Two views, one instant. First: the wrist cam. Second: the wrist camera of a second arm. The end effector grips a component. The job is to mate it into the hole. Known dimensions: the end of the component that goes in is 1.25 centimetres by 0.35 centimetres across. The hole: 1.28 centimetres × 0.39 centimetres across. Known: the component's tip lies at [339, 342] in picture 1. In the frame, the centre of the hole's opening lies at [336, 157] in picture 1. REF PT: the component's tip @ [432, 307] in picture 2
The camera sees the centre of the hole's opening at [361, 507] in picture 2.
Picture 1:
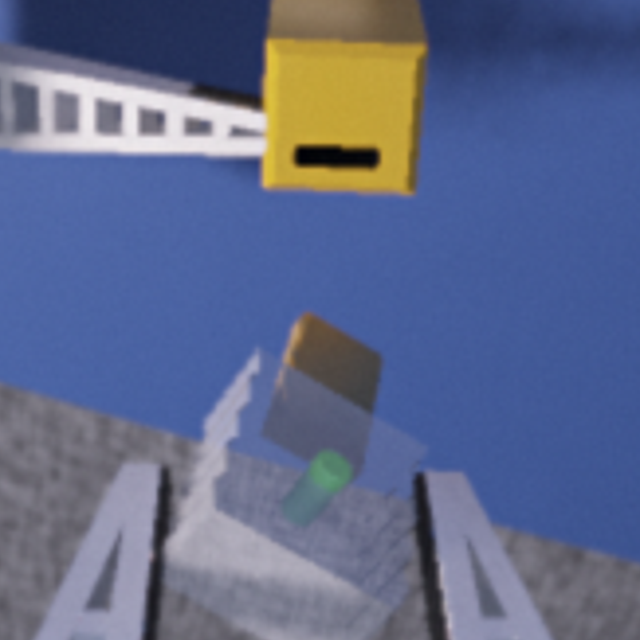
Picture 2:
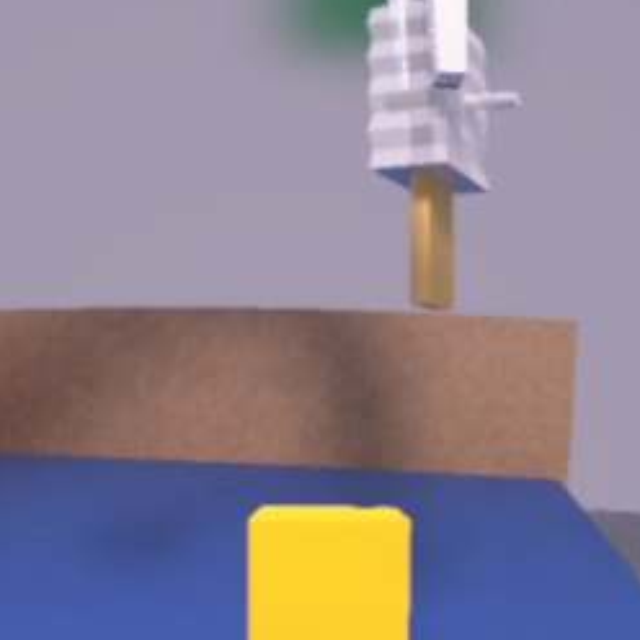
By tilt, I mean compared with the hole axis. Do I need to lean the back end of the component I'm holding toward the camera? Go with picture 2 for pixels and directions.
No.
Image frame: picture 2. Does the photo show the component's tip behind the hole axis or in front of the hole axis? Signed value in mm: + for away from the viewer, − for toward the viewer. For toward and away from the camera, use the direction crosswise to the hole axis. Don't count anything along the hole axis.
2.2
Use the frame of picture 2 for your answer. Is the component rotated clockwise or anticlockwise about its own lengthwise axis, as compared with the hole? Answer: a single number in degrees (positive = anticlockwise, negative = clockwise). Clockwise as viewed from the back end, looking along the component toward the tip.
-29
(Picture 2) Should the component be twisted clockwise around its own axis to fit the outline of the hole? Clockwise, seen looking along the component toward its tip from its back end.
no
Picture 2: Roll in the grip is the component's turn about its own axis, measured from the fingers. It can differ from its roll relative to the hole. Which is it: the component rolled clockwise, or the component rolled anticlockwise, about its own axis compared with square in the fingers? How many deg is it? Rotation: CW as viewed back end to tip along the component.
29 degrees clockwise
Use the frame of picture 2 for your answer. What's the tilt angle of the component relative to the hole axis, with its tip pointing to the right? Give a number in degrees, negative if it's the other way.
-1
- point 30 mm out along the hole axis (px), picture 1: [337, 251]
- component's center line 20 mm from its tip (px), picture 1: [317, 428]
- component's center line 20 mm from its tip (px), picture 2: [432, 189]
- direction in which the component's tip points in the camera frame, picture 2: [-0.01, 0.99, 0.15]
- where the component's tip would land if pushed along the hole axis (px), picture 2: [433, 508]
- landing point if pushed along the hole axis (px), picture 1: [338, 228]
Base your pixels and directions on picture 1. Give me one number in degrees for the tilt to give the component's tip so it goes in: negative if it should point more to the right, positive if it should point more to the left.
+7°
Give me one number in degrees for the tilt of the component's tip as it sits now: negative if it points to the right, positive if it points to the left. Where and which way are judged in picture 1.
-7°
